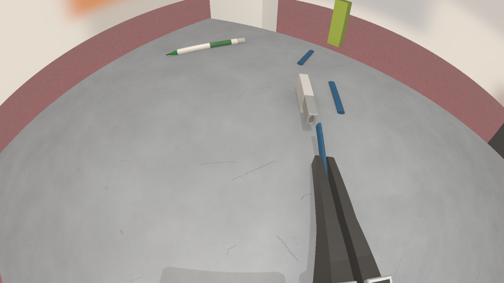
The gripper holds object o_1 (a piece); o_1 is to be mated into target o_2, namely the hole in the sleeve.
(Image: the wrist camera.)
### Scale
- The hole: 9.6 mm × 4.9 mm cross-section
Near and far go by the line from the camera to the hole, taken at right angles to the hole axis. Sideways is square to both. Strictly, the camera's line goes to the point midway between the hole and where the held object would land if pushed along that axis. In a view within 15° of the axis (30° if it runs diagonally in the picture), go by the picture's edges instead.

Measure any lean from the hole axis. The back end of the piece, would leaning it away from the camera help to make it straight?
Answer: No
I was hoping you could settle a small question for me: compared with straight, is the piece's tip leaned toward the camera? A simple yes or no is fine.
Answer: Yes
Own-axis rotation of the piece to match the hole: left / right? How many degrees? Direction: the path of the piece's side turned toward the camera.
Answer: Hard to tell from this view: somewhere between 10 degrees left and 23 degrees right. I'd look again from closer, or from another side.
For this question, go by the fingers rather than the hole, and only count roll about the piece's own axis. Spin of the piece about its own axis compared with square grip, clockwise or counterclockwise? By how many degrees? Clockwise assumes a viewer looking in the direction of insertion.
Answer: Hard to tell from this view: probably between 20 degrees clockwise and 14 degrees counterclockwise. I'd look again from closer, or from another side.
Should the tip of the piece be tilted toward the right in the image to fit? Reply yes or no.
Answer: no
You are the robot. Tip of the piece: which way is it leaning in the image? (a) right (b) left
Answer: a
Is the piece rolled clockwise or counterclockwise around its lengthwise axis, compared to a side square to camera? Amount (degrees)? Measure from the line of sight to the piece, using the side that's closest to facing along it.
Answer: Can't tell exactly from this view: somewhere between 34 degrees clockwise and 0 degrees. A closer look or another angle would help.
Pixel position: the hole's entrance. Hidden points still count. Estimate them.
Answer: (311, 119)
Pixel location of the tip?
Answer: (318, 125)
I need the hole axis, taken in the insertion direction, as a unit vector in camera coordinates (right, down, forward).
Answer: [0.08, -0.76, 0.64]
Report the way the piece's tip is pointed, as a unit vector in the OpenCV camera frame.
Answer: [0.07, -0.85, 0.52]
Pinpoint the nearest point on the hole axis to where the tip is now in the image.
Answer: (312, 125)
